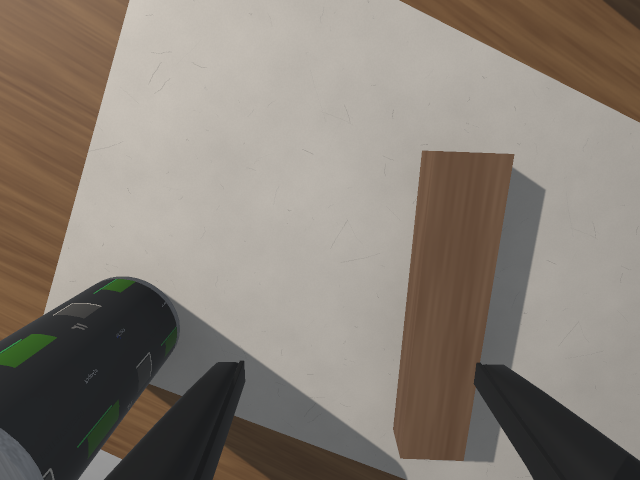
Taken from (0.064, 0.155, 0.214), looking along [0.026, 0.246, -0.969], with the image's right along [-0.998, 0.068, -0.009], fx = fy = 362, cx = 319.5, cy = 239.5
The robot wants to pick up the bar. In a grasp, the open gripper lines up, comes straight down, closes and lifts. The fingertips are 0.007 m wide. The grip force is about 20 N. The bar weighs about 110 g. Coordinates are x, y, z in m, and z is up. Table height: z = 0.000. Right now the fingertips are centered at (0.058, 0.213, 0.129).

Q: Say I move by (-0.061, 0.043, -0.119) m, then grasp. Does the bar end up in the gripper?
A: Yes

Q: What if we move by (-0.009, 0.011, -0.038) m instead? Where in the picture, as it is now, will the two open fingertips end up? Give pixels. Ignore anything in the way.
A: (293, 334) and (456, 336)

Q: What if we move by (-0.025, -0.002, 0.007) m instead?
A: (340, 374) and (591, 377)

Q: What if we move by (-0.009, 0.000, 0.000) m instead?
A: (279, 368) and (509, 371)

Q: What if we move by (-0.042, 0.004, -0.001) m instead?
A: (401, 374) and (629, 376)
